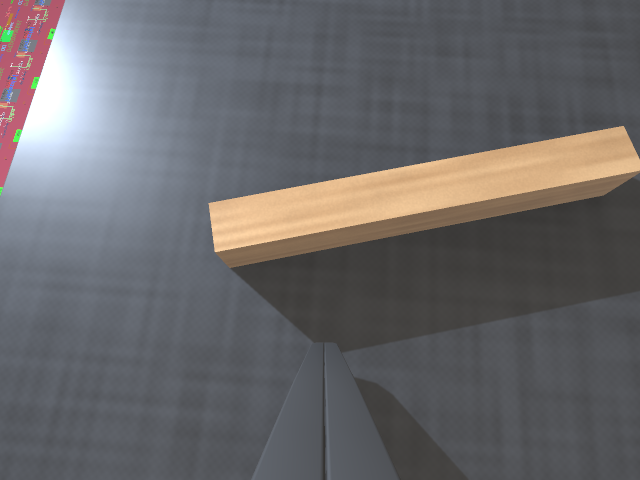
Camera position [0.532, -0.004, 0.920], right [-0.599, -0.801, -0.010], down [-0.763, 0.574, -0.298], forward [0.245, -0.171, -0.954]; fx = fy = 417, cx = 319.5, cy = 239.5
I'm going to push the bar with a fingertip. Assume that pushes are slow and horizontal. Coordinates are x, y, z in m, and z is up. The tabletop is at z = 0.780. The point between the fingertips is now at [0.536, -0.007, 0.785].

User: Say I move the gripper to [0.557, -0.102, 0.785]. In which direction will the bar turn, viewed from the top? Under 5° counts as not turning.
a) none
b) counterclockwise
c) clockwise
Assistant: b
